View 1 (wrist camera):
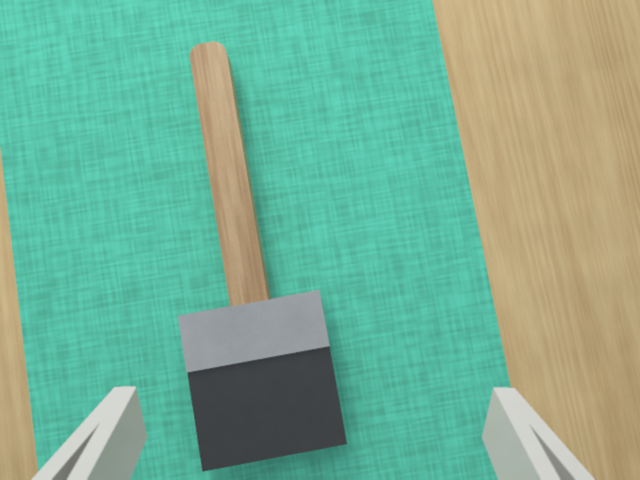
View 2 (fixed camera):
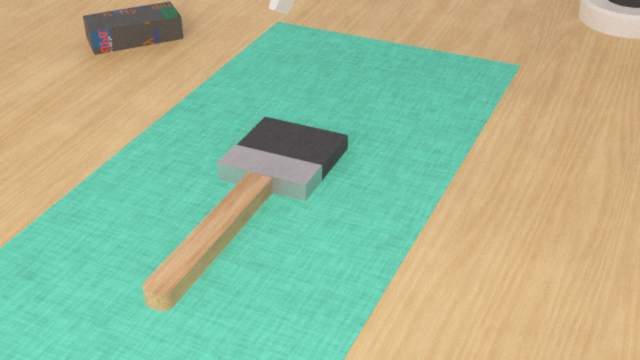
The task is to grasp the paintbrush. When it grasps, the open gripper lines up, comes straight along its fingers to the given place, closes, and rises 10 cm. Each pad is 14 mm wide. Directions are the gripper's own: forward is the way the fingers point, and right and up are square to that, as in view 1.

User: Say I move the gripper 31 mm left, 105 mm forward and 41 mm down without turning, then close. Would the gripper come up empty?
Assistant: No.

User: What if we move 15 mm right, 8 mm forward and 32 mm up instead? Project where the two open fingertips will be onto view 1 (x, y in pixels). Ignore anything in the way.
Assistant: (206, 261) and (575, 263)

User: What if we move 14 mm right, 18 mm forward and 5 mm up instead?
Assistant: (220, 341) and (520, 342)

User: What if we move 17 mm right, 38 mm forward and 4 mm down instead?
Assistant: (249, 323) and (498, 323)

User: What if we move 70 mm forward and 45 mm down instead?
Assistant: (222, 360) and (407, 361)

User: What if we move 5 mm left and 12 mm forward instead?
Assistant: (137, 374) and (448, 375)
